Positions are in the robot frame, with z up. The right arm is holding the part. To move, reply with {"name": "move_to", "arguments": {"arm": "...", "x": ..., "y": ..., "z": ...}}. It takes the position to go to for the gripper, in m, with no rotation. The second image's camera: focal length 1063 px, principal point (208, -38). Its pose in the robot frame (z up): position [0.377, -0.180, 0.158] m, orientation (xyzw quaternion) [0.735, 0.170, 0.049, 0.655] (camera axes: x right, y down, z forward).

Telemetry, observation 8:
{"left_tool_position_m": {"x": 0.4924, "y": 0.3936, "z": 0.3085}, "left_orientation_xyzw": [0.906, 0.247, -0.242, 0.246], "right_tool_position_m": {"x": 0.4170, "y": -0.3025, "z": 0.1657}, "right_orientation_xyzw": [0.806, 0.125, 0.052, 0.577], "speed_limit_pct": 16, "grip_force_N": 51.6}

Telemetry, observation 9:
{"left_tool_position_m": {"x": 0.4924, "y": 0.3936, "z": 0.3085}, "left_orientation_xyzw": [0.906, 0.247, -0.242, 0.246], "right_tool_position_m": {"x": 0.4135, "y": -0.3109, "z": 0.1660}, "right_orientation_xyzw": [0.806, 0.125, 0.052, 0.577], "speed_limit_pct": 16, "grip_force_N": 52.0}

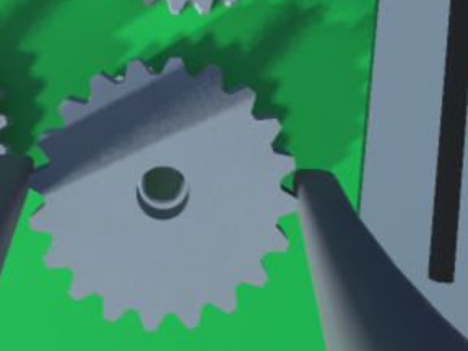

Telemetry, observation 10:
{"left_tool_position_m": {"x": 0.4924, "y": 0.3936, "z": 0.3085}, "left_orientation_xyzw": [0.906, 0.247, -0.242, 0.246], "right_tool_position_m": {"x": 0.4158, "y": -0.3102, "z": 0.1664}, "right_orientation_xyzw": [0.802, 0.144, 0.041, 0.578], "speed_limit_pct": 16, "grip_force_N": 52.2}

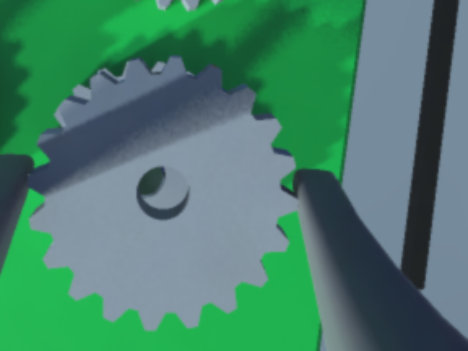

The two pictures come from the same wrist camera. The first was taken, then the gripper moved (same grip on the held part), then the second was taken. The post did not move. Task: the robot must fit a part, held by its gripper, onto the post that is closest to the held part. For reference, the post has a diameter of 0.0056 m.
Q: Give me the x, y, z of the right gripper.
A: {"x": 0.4158, "y": -0.3102, "z": 0.1664}
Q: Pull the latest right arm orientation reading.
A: [0.802, 0.144, 0.041, 0.578]
